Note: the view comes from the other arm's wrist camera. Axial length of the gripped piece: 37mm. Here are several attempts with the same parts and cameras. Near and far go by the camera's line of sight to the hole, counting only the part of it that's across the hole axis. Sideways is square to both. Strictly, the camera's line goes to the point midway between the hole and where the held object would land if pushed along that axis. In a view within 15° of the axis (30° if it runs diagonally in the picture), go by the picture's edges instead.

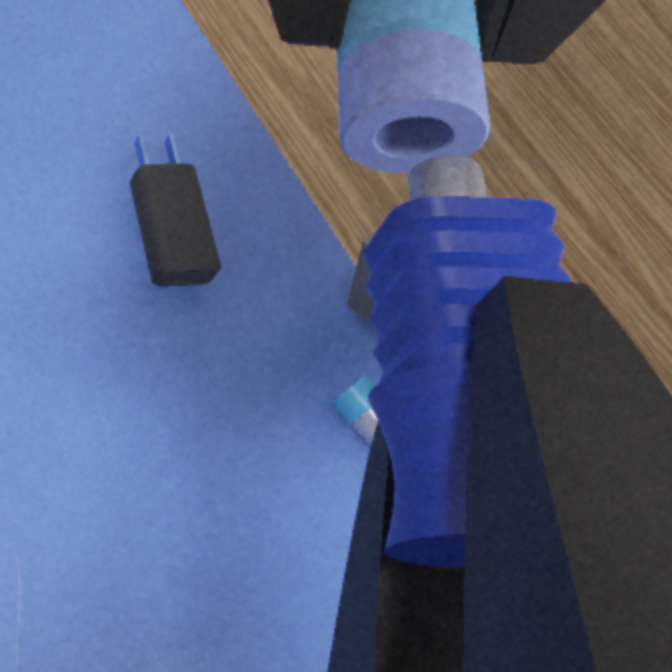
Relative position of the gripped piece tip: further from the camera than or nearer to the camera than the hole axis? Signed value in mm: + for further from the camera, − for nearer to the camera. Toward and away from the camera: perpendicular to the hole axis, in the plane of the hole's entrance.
2.1
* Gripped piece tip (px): (443, 172)
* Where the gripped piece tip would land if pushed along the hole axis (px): (441, 146)

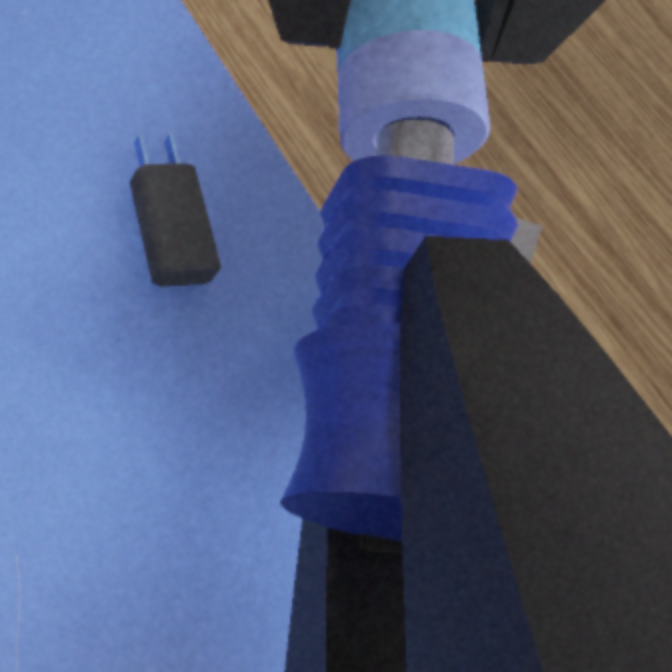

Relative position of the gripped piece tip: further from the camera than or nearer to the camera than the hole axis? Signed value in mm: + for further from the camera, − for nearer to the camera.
-3.9
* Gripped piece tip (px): (415, 137)
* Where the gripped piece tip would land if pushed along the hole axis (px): (413, 117)

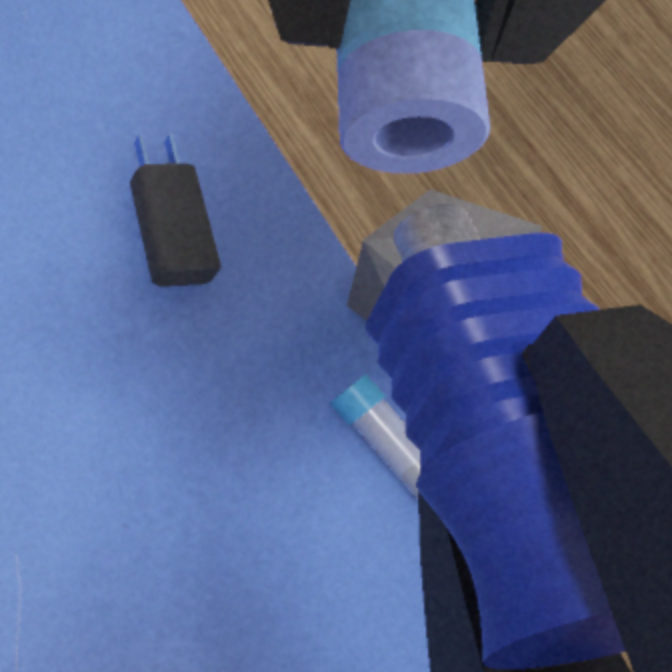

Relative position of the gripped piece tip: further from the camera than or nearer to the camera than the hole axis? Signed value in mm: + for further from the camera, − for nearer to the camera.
-2.0
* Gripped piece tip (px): (429, 225)
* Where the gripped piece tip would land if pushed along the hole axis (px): (420, 127)

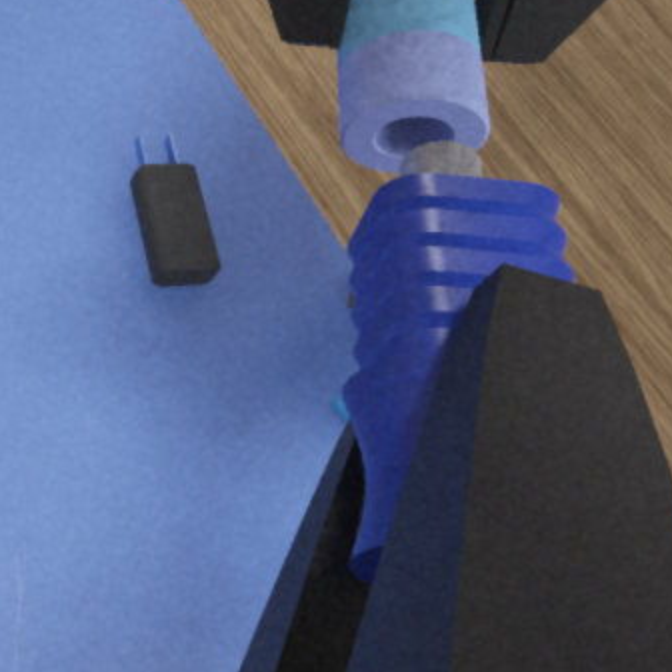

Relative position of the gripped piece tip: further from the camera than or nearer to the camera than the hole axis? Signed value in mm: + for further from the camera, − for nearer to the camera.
-6.3
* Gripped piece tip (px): (438, 162)
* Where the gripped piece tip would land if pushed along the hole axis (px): (432, 100)

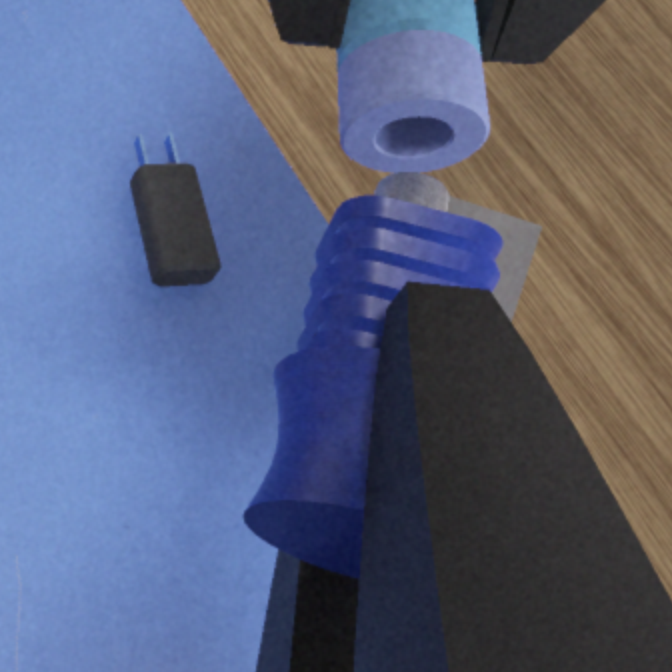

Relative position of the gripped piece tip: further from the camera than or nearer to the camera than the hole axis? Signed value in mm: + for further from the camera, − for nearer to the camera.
2.2
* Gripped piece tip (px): (412, 191)
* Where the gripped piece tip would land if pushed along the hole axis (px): (408, 150)

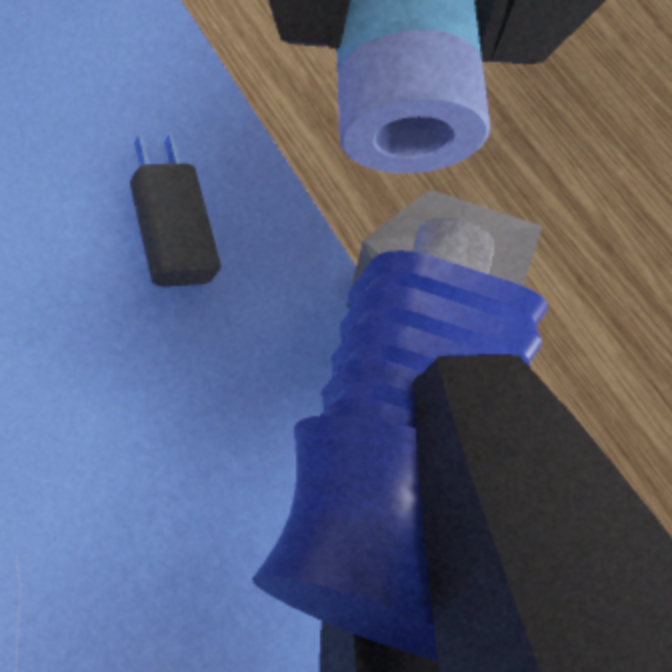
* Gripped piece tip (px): (455, 236)
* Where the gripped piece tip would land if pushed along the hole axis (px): (445, 140)
